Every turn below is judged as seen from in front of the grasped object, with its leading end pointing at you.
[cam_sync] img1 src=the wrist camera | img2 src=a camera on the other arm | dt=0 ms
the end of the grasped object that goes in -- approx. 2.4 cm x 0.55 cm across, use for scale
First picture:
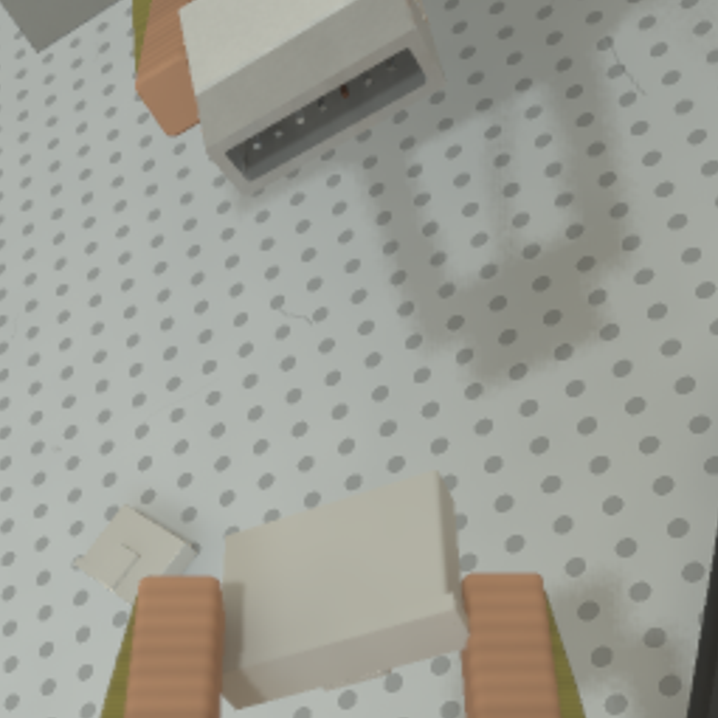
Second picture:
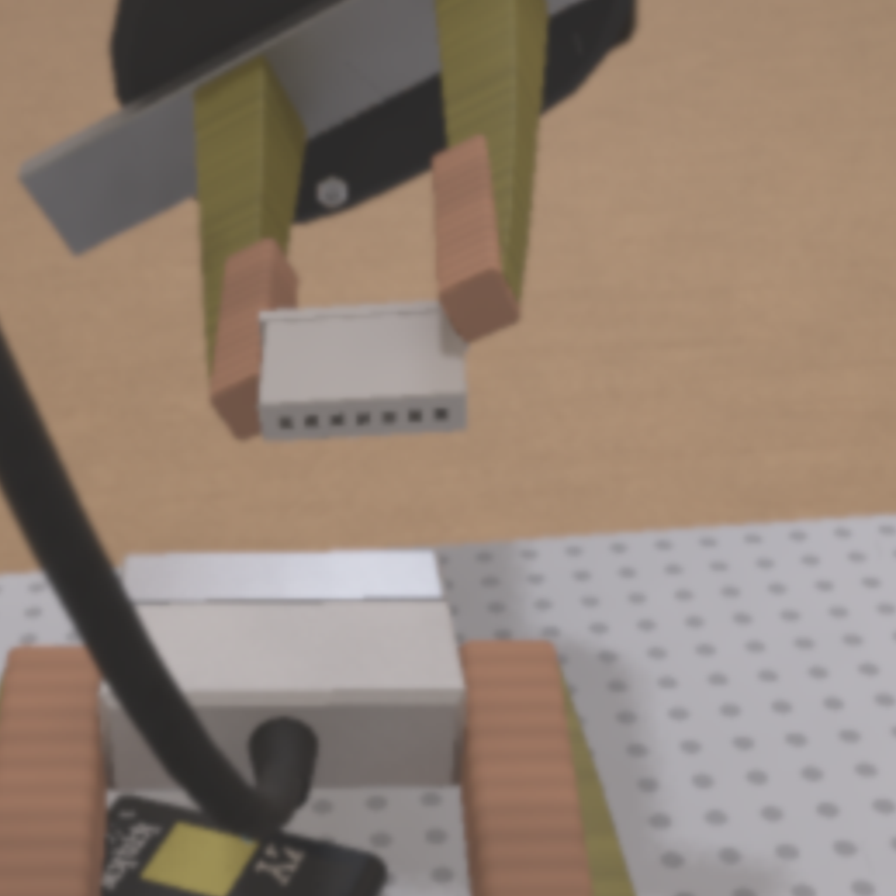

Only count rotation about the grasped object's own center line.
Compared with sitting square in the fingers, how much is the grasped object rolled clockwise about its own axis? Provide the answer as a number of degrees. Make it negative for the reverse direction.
+24

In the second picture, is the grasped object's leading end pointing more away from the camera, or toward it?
Toward

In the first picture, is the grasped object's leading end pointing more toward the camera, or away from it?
Away

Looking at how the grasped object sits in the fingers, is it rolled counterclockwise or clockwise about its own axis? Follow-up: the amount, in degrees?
24 deg clockwise
